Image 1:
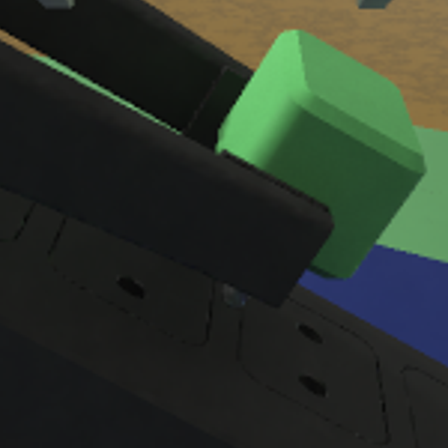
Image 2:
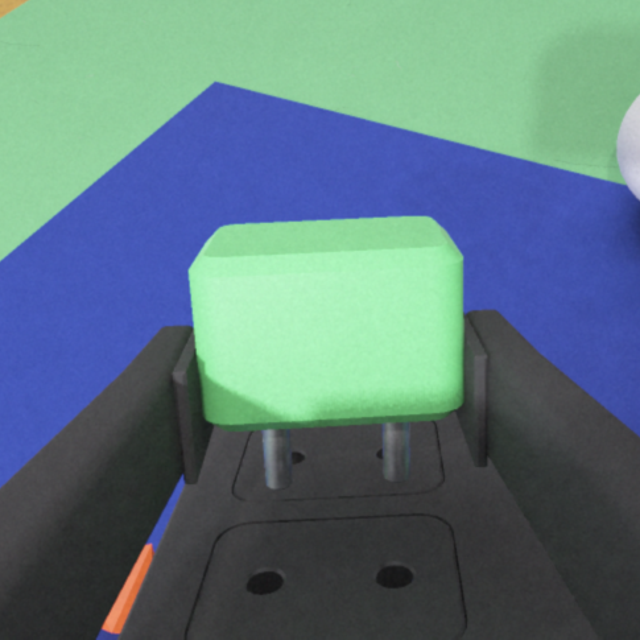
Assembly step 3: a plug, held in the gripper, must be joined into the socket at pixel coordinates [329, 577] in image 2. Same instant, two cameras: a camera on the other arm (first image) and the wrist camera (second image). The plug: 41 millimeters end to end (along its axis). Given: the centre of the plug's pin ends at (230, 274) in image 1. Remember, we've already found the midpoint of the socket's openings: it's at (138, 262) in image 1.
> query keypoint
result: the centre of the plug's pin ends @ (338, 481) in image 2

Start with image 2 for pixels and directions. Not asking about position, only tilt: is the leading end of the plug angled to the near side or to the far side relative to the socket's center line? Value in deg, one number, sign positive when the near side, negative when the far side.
0

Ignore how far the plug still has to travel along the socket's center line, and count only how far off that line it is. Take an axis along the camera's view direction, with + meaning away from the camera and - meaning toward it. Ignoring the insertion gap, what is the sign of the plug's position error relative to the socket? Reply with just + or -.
+

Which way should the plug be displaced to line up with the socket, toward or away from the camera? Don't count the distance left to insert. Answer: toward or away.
toward

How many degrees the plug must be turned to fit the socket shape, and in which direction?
3° clockwise

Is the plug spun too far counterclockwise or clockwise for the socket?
Counterclockwise

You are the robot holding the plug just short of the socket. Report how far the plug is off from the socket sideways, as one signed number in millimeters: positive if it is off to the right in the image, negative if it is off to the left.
+2.6 mm

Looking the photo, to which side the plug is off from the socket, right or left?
Right

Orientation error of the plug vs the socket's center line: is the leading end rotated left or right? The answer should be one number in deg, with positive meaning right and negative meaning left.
-2

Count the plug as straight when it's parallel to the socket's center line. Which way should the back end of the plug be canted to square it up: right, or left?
It should be canted left.
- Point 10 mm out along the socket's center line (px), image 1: (166, 218)
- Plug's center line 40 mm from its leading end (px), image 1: (353, 91)
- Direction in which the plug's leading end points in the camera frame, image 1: [-0.51, 0.79, 0.33]
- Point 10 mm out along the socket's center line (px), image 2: (324, 517)
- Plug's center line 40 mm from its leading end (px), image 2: (326, 240)
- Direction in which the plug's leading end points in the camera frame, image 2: [0.04, 0.97, 0.25]
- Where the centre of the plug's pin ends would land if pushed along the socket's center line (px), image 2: (341, 518)
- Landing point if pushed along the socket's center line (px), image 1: (210, 304)

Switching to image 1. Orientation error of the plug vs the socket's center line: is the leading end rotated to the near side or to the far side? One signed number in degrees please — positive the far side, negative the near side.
1
